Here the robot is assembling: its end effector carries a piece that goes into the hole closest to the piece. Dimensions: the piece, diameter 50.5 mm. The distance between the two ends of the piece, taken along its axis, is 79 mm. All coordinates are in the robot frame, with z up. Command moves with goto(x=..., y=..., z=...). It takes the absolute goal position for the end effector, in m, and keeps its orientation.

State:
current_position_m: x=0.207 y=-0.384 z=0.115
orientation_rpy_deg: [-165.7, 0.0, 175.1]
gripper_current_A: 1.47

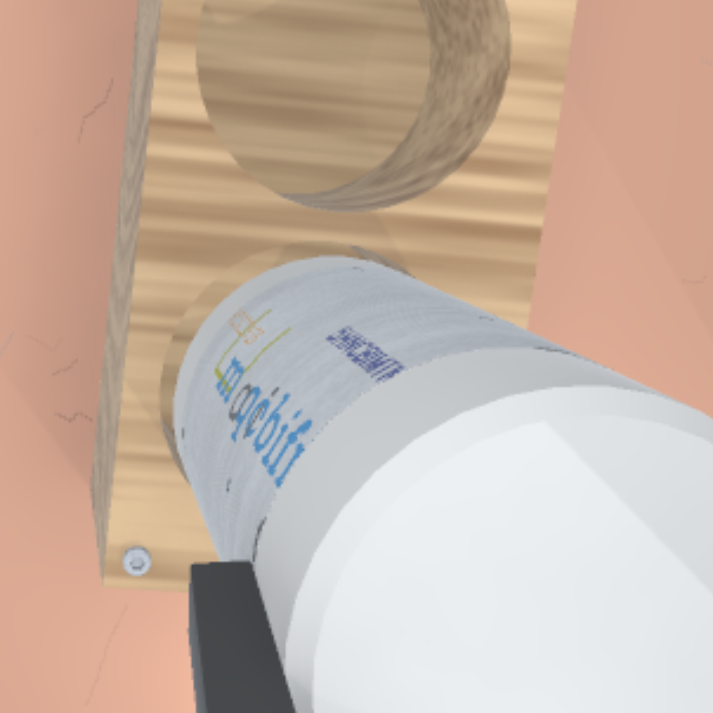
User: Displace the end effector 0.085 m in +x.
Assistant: goto(x=0.292, y=-0.384, z=0.115)
